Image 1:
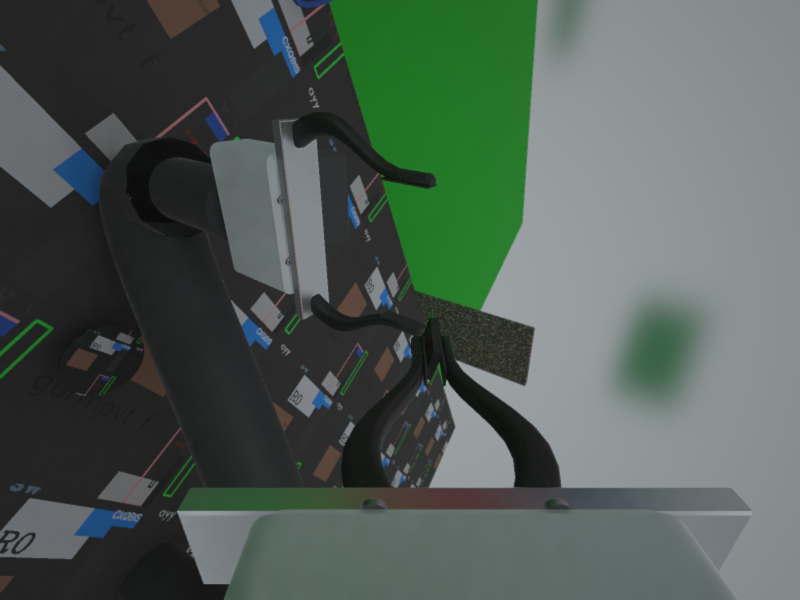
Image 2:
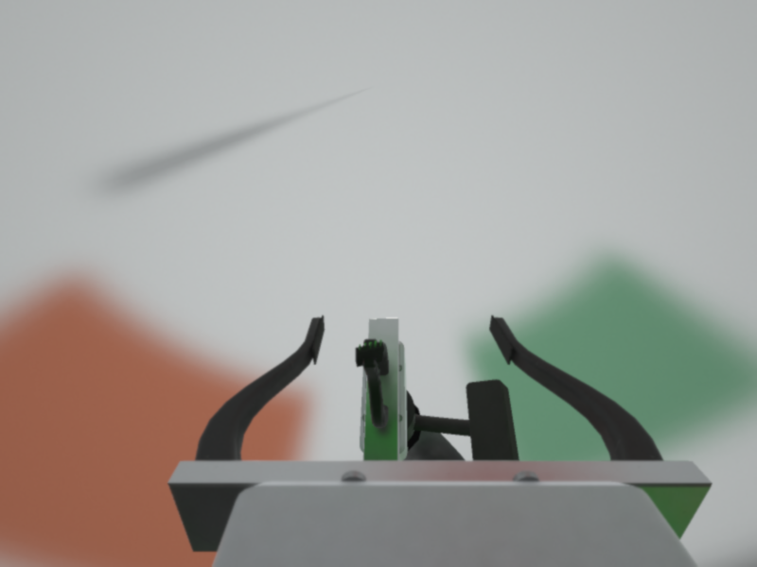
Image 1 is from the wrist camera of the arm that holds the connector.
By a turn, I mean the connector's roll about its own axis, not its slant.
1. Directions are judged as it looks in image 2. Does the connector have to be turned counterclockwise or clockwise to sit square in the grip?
Clockwise

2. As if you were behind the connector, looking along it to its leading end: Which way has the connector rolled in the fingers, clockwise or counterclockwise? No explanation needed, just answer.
Clockwise

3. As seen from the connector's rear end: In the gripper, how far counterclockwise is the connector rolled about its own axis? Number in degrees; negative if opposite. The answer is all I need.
-16
